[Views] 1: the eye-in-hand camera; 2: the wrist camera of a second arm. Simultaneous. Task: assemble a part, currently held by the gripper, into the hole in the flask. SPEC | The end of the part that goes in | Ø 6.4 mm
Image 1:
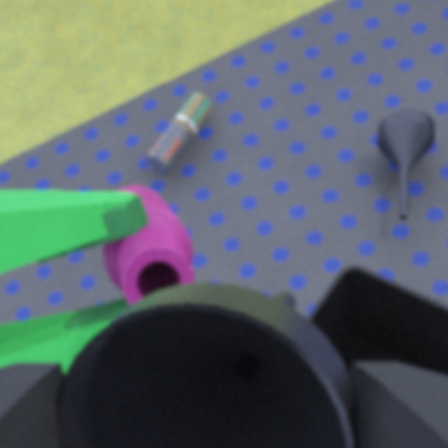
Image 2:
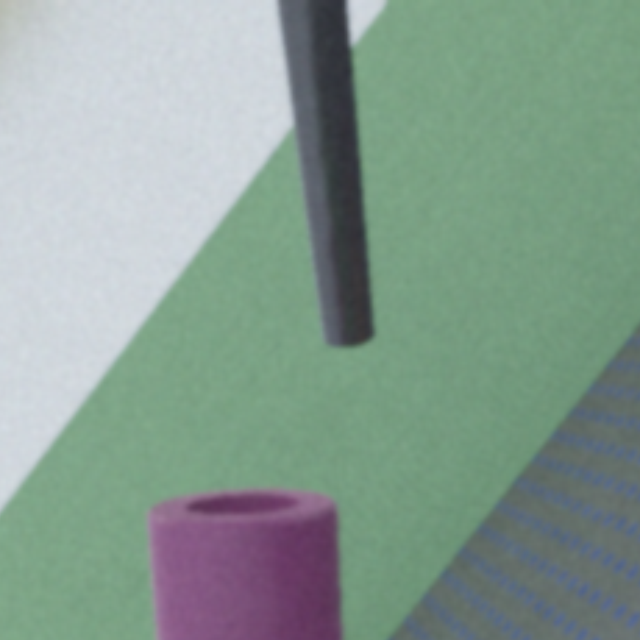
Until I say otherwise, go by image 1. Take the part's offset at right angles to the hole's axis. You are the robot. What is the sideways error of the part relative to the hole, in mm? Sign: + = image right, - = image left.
+25 mm

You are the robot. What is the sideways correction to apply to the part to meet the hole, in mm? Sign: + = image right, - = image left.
-25 mm

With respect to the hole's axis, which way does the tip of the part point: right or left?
Right

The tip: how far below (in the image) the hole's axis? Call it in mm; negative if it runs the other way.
2

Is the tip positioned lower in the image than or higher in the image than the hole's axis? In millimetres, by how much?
Lower, 2 mm

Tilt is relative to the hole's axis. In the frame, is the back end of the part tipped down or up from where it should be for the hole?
down

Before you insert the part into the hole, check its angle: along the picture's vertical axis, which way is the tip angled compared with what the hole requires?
Up
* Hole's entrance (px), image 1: (158, 283)
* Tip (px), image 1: (284, 303)
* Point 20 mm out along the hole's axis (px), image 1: (167, 304)
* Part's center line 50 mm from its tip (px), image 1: (234, 389)
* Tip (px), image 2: (349, 336)
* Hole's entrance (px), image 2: (242, 504)
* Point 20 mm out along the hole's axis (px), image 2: (228, 251)
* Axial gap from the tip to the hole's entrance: 12 mm
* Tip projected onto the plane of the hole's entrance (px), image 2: (353, 458)
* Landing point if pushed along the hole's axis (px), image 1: (272, 291)
